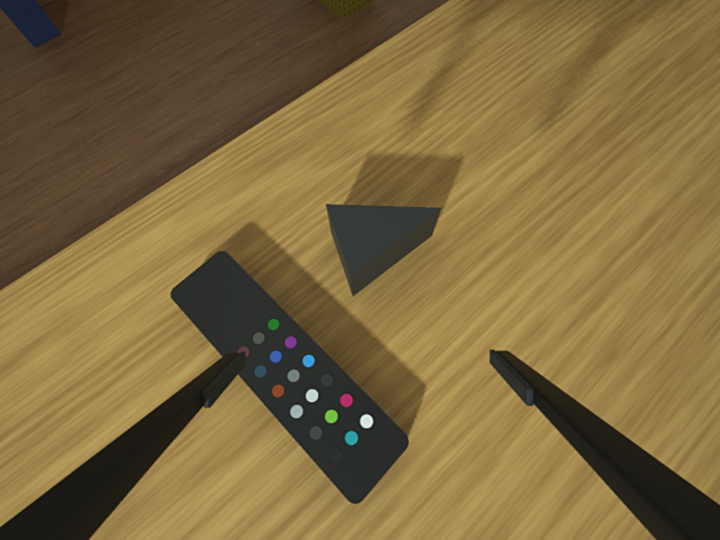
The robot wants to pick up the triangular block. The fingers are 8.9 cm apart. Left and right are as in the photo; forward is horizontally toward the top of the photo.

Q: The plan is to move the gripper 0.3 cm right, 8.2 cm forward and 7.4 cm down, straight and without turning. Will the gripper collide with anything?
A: No.
